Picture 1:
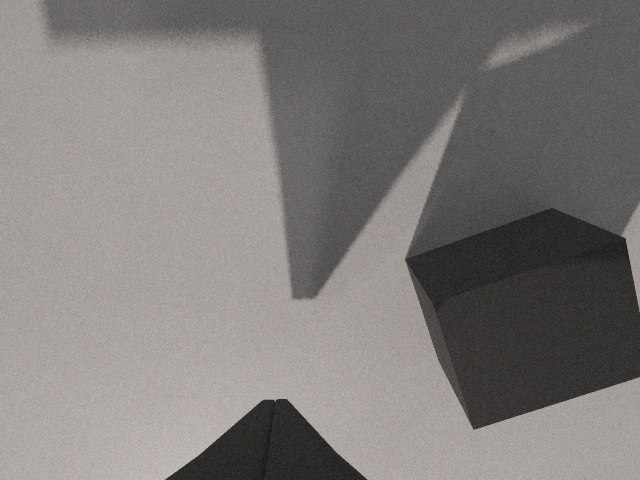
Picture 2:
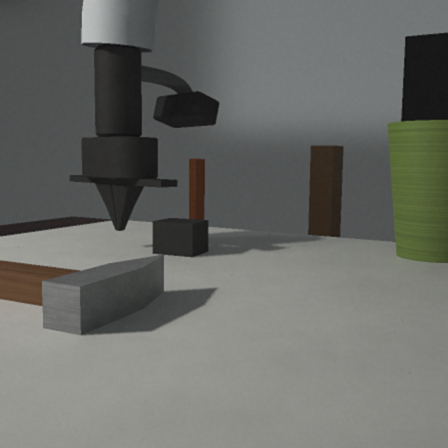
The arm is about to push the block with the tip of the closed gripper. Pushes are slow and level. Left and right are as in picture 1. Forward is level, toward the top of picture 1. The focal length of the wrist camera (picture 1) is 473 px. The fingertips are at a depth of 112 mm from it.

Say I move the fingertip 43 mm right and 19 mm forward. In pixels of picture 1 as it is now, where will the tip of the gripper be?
(461, 335)

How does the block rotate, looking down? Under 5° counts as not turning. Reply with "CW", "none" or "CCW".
none

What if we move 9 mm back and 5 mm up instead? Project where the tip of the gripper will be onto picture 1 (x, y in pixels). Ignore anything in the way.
(275, 456)

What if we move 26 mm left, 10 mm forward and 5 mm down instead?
(169, 361)
